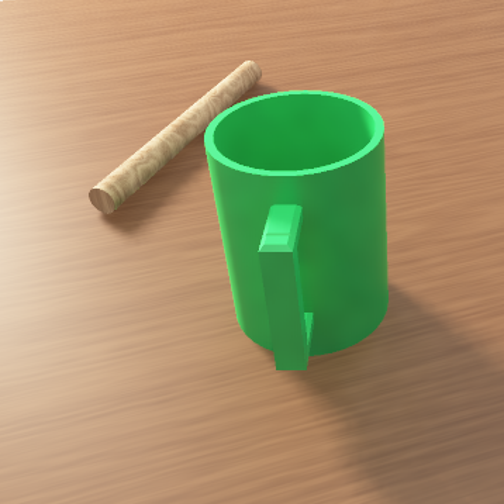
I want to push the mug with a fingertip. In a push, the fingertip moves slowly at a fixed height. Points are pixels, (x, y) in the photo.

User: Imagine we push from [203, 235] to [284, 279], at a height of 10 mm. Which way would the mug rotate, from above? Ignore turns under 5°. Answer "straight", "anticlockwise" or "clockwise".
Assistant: straight
